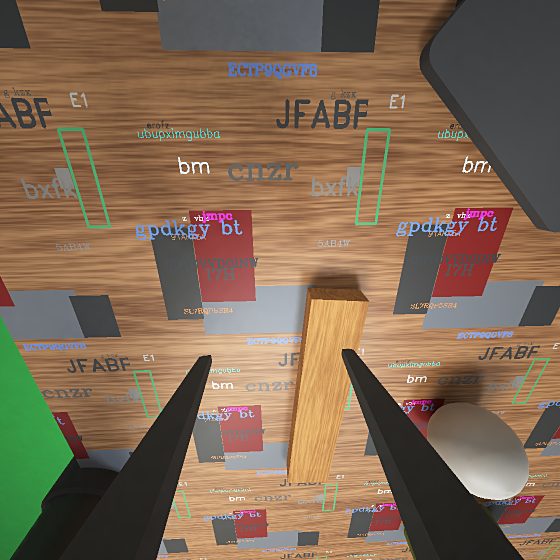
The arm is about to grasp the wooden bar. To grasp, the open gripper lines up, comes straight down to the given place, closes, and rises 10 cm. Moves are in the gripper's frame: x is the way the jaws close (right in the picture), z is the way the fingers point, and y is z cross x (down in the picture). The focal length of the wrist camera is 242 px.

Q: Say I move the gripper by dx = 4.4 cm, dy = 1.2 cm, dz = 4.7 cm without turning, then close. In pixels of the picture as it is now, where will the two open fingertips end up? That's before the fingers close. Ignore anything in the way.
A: (291, 322) and (384, 318)

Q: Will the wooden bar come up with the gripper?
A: Yes
